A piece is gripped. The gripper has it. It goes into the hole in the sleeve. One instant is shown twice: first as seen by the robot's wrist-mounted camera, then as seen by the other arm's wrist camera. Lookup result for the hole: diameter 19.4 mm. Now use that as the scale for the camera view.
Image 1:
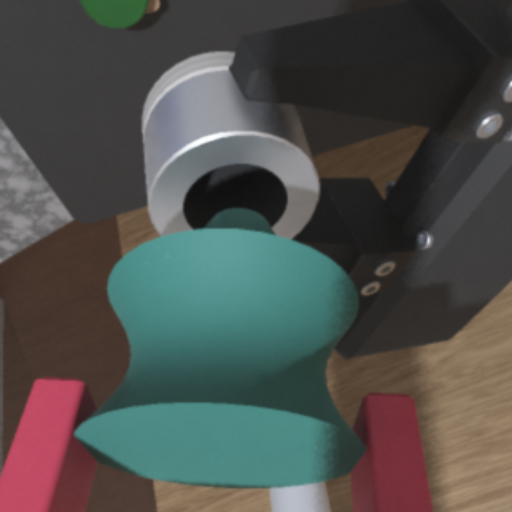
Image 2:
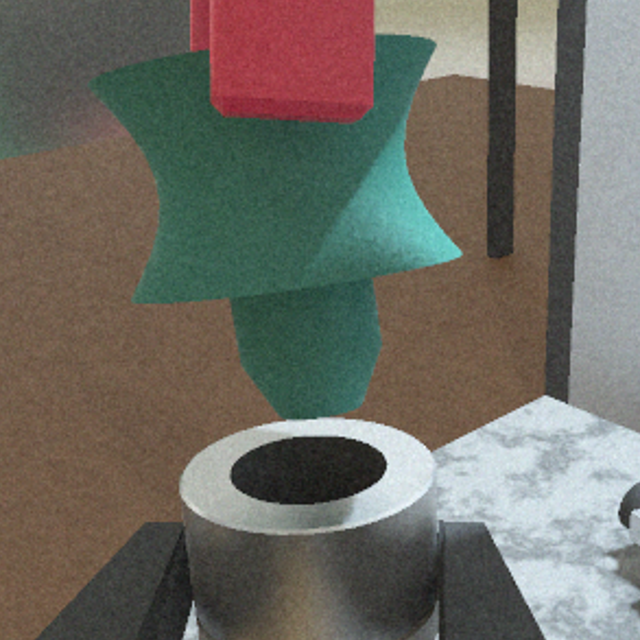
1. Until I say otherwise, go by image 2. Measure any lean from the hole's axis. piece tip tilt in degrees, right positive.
5
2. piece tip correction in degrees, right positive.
-5
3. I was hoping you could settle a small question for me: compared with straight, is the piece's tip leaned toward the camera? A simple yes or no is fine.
Yes
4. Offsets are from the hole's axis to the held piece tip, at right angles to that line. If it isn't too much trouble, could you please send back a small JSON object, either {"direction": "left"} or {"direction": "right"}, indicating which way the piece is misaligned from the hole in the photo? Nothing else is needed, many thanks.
{"direction": "right"}
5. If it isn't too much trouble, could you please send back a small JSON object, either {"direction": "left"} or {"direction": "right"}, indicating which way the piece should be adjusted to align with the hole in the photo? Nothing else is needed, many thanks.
{"direction": "left"}
